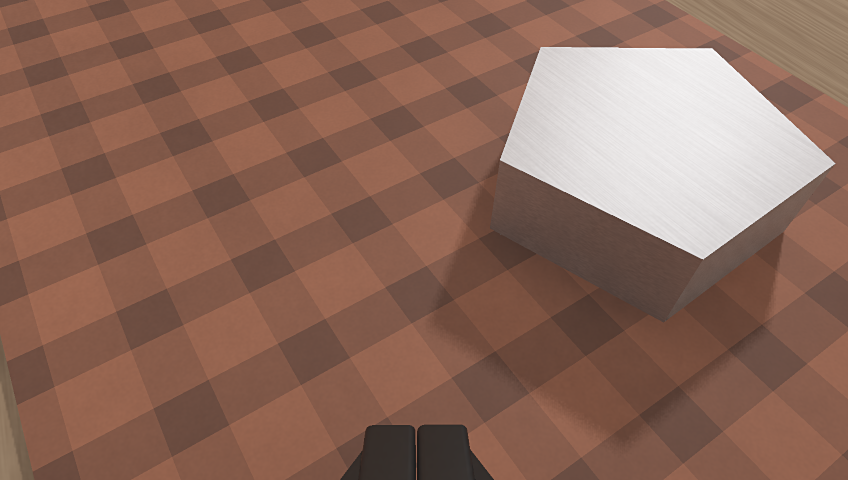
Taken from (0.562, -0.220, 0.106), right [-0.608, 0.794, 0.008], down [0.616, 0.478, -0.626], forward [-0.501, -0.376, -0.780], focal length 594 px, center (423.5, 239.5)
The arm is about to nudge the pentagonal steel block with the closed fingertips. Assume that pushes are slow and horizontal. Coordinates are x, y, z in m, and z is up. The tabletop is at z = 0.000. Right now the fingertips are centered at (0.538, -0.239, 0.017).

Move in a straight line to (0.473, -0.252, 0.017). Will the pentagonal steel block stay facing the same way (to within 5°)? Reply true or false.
false
